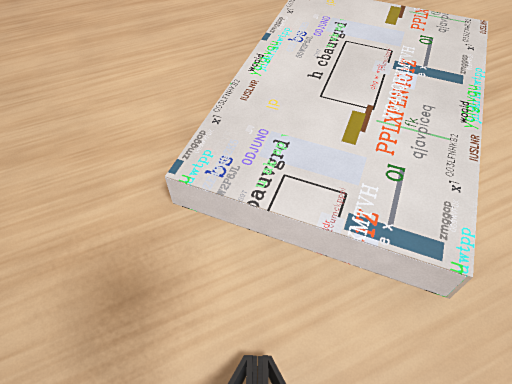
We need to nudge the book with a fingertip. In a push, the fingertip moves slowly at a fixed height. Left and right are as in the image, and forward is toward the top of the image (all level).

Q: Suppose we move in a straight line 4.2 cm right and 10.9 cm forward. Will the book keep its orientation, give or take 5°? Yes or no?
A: Yes

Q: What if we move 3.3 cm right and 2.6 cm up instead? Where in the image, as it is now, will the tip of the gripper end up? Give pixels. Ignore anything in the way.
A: (350, 345)
